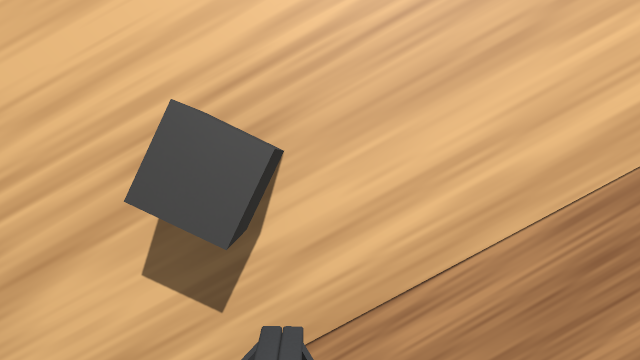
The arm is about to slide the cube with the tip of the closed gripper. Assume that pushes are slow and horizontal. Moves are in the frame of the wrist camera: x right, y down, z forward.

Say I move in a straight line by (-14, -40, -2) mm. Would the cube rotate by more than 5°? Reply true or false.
false

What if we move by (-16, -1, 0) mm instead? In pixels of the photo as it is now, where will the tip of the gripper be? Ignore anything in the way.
(232, 333)
